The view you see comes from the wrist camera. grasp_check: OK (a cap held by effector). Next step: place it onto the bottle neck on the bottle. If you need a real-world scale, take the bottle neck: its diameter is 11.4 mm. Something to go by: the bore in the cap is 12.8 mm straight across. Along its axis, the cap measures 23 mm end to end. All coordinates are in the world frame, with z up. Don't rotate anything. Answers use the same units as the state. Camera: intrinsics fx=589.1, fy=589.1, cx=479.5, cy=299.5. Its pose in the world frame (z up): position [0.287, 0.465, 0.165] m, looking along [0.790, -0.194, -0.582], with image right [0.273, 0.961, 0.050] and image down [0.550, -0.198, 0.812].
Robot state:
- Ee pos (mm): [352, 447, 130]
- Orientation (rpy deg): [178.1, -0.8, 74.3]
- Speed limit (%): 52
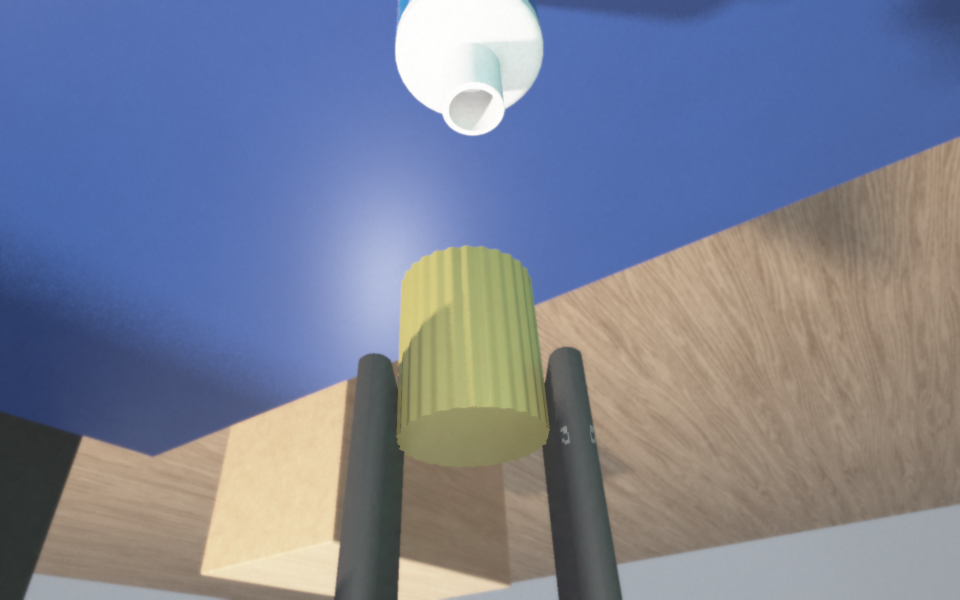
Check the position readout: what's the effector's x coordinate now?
352 mm

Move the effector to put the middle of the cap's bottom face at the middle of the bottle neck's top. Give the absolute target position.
[352, 450, 90]

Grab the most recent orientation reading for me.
[178.1, -0.8, 74.3]
